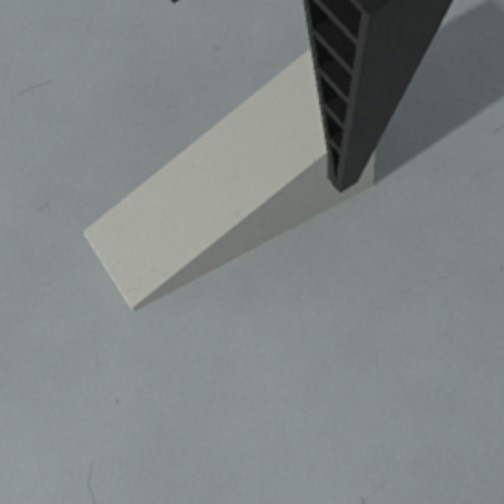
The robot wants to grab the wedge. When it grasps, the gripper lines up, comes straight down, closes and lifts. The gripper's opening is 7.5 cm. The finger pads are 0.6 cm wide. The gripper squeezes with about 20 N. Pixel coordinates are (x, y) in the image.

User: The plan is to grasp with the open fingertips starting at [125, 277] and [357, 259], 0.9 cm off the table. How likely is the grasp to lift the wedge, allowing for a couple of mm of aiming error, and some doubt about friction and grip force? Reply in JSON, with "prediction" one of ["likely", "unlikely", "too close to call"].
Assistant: {"prediction": "unlikely"}
